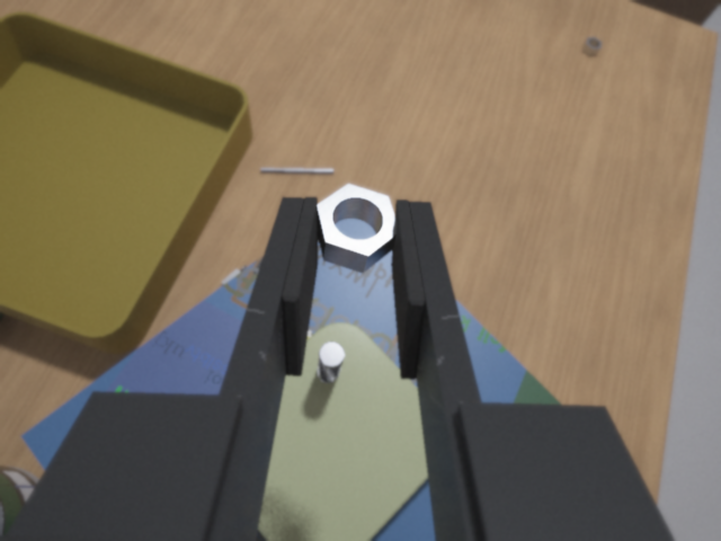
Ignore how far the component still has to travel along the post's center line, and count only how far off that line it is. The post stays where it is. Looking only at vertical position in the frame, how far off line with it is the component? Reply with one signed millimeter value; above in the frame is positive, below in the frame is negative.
+3 mm
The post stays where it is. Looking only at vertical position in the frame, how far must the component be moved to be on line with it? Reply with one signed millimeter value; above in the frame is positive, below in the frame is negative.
-3 mm
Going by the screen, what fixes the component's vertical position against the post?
Bring it lower
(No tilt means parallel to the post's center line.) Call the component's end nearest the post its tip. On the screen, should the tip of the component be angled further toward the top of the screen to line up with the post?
Yes
